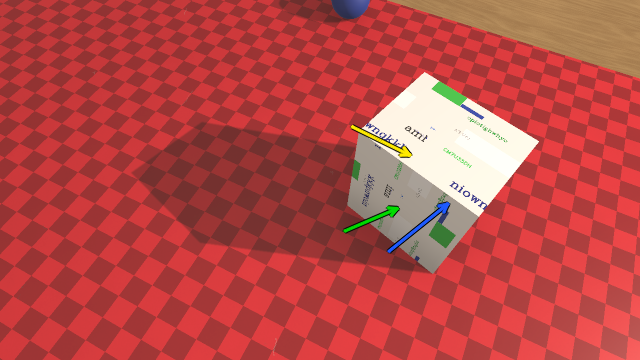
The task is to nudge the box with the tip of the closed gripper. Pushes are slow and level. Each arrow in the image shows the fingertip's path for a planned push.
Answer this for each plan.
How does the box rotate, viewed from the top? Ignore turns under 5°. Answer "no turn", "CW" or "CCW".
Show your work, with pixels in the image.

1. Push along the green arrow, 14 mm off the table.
Center of mass: (428, 178)
Path: (344, 230) to (397, 208)
The line of the push goes through the center of mass.
That leaves almost no lever to turn it.
Answer: no turn
